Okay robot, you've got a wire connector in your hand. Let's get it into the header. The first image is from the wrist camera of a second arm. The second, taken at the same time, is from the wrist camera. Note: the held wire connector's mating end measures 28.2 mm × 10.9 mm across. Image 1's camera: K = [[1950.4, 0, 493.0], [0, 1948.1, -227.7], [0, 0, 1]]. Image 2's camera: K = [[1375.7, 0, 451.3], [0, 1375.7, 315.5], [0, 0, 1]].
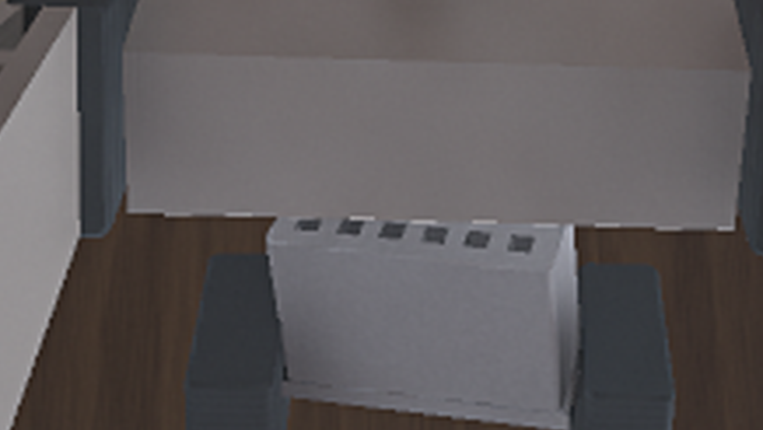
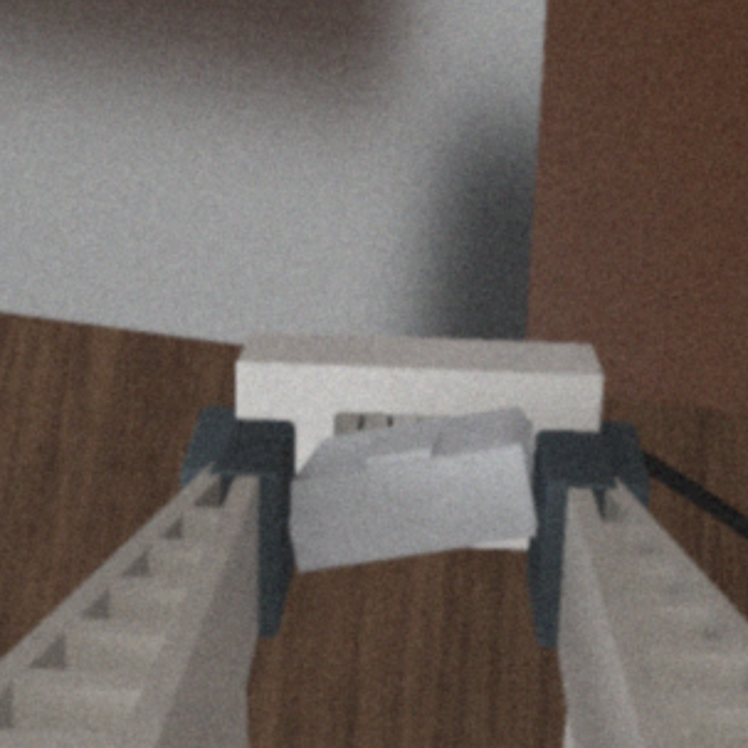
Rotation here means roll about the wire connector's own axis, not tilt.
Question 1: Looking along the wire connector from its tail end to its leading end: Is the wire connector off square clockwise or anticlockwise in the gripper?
anticlockwise
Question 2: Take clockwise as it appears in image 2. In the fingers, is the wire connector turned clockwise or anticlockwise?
anticlockwise
